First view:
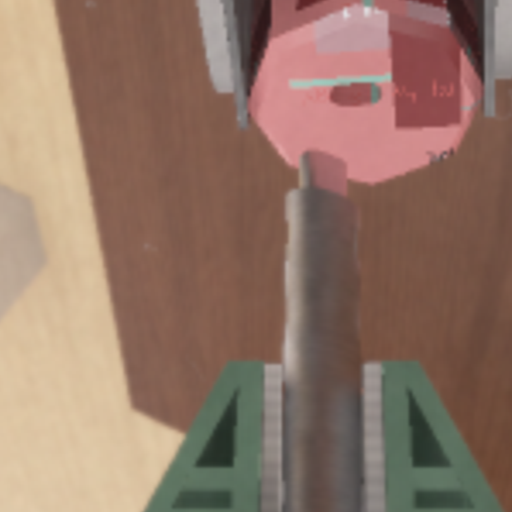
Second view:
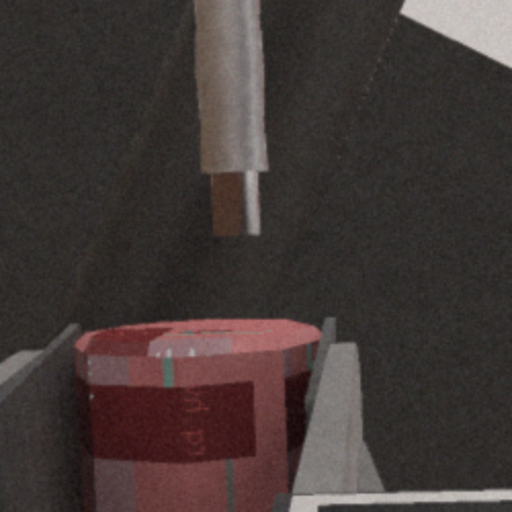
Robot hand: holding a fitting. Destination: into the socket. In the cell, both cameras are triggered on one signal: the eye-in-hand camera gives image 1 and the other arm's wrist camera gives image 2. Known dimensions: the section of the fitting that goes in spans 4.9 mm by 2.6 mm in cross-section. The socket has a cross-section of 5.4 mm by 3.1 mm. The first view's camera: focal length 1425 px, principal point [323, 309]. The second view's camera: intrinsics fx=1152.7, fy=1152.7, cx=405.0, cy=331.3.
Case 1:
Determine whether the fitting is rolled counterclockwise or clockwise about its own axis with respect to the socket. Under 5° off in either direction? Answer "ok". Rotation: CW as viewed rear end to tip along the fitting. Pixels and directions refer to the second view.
Clockwise
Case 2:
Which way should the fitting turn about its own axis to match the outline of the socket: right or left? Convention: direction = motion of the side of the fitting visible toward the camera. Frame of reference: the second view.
Right
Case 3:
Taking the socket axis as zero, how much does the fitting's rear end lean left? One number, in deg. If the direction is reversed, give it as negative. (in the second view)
0
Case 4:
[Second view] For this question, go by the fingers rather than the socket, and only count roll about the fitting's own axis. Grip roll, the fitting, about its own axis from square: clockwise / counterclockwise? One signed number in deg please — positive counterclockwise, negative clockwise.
-25
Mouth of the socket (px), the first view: [355, 94]
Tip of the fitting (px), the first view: [323, 161]
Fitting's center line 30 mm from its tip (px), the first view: [323, 417]
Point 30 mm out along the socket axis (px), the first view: [360, 328]
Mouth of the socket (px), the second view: [205, 331]
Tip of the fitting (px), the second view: [236, 234]
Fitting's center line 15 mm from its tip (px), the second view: [229, 73]
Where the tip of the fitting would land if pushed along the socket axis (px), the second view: [240, 330]
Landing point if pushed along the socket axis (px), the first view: [323, 97]
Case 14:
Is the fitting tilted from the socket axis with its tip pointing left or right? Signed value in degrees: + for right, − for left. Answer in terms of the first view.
0
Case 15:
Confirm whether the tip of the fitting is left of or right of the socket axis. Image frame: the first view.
Left
